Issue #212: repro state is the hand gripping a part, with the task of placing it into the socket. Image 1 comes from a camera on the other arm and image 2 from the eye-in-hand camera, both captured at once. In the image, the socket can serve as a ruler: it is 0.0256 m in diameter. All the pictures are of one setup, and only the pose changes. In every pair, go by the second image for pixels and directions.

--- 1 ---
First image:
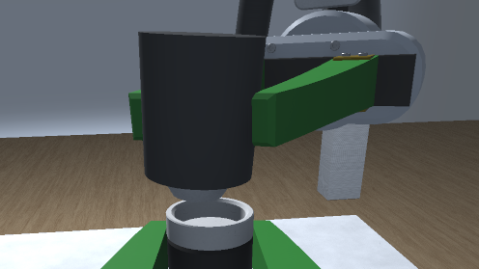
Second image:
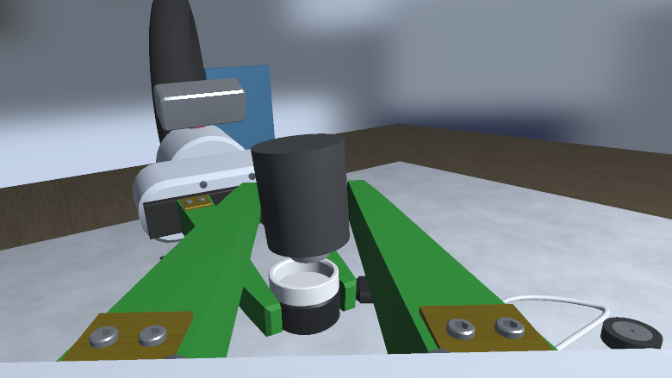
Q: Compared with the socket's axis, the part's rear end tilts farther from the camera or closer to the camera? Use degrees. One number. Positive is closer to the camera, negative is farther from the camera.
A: 0

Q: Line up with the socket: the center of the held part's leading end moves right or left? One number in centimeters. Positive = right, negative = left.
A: -0.36

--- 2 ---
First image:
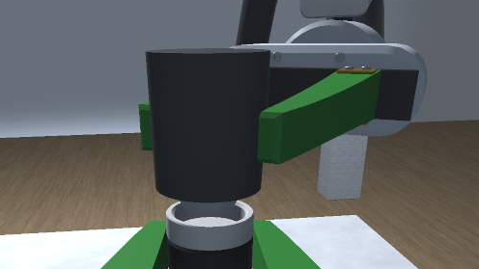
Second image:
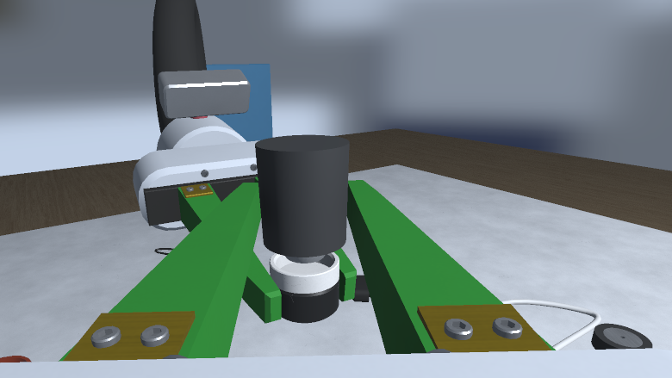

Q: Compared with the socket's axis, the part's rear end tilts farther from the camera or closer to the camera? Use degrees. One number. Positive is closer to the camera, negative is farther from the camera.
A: 0

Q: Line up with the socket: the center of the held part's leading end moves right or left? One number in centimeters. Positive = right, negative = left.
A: -0.04

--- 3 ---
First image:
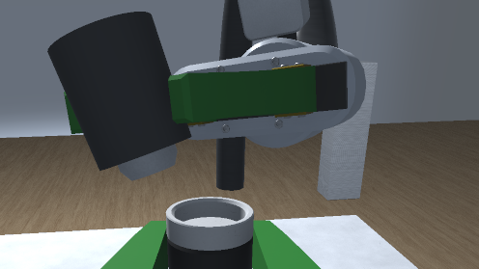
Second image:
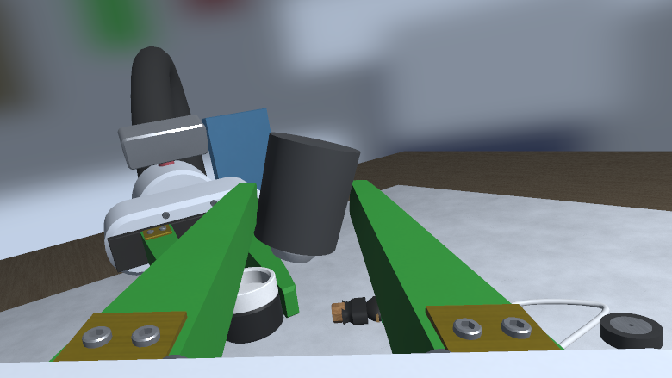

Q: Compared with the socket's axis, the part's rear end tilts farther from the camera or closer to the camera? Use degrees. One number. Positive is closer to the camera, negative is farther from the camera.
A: +4

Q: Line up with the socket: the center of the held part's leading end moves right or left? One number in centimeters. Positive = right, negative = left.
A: -2.45

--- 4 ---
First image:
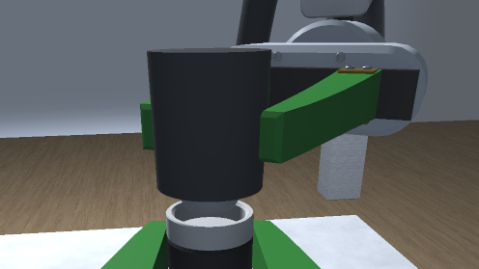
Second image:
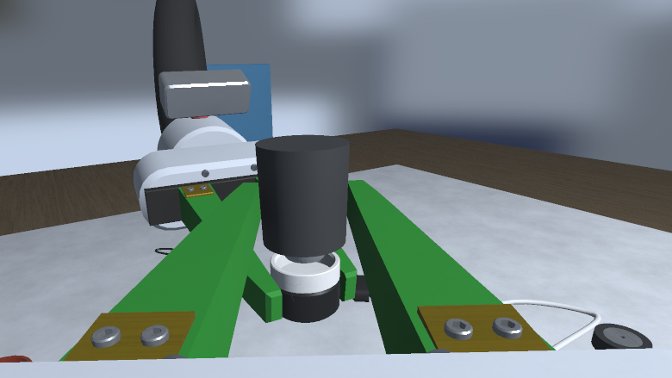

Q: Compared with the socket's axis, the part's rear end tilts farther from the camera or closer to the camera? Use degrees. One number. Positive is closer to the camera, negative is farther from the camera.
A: 0

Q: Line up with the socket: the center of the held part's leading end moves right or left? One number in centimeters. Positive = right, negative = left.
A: 0.00

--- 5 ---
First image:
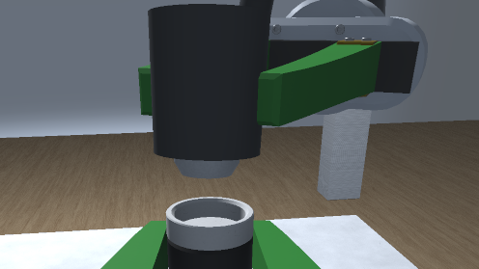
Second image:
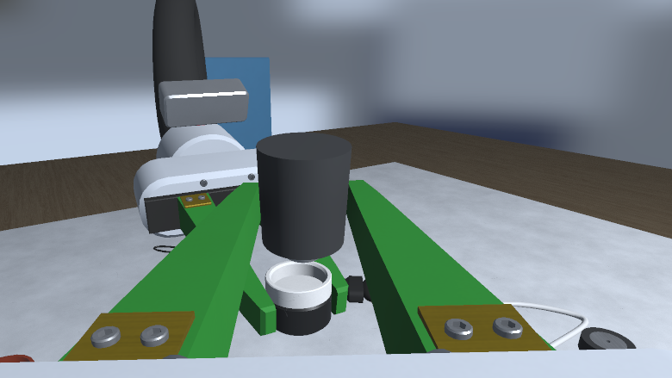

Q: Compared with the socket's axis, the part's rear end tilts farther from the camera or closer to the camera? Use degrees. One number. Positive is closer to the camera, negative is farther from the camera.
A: +5

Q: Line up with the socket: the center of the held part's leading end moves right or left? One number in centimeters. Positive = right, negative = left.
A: -0.22

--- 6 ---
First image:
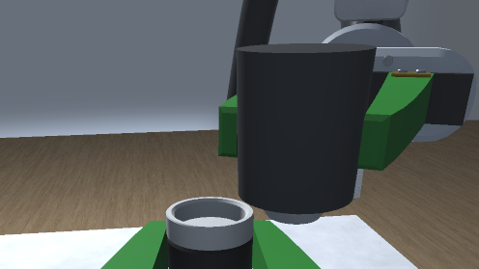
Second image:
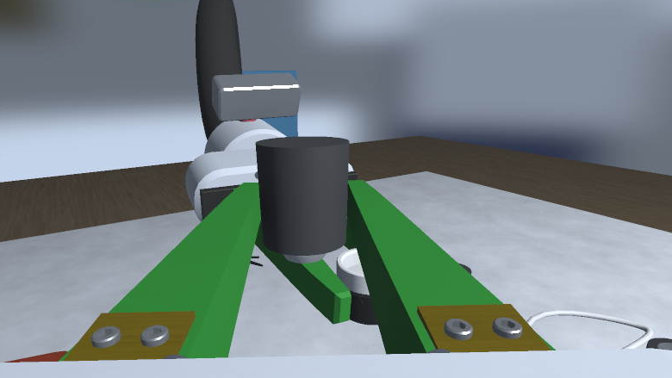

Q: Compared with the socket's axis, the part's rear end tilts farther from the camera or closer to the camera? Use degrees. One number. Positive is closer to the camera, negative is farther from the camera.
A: -2

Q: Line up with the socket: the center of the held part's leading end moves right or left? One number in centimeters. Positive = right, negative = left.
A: +2.98
